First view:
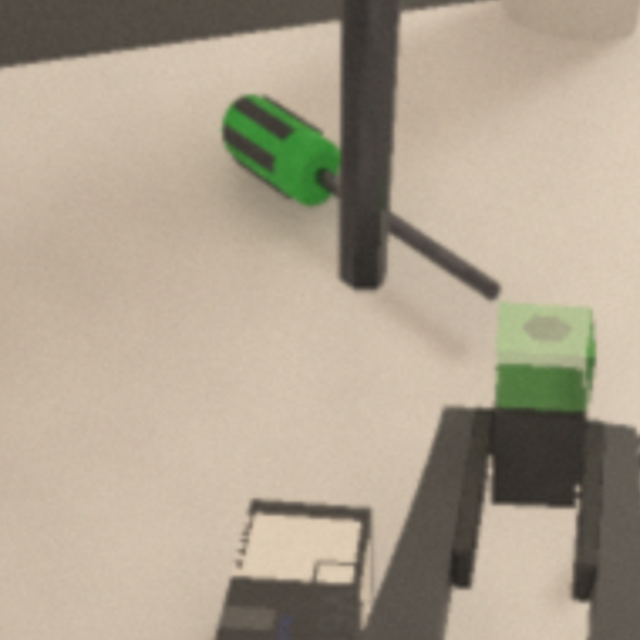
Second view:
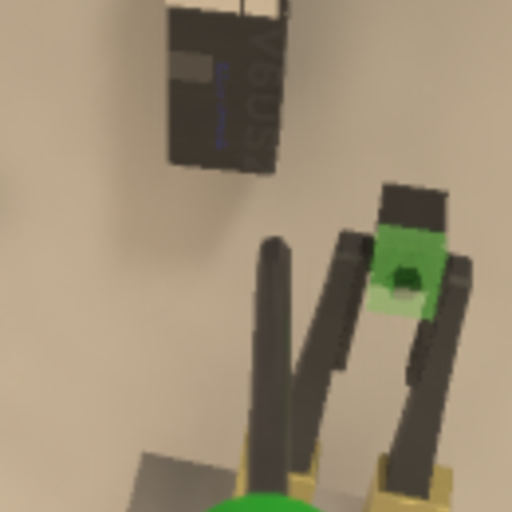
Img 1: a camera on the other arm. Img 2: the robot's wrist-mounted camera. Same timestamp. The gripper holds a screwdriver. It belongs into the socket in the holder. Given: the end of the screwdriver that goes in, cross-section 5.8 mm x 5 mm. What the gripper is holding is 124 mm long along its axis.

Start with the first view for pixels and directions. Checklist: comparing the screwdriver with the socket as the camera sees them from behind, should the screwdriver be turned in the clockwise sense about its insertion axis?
Yes

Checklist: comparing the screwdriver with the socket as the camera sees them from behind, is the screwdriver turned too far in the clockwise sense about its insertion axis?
No

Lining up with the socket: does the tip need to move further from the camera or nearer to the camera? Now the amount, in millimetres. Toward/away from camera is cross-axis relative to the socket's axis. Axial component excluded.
nearer, 4.4 mm

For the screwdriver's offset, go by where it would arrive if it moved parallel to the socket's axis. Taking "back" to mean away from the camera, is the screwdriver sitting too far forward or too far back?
too far back

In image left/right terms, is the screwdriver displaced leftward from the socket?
Yes

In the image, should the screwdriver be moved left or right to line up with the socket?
Right

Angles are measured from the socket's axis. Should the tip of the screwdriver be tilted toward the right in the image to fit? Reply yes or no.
yes

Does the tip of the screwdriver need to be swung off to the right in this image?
Yes.
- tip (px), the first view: [362, 282]
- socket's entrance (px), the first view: [546, 328]
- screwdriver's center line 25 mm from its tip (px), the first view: [369, 54]
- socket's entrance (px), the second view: [405, 284]
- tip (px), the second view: [274, 251]
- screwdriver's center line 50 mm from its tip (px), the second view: [269, 416]
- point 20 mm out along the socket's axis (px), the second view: [400, 346]
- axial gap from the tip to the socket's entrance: 2.6 mm
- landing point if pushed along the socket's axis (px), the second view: [275, 244]
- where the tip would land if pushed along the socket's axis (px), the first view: [363, 301]
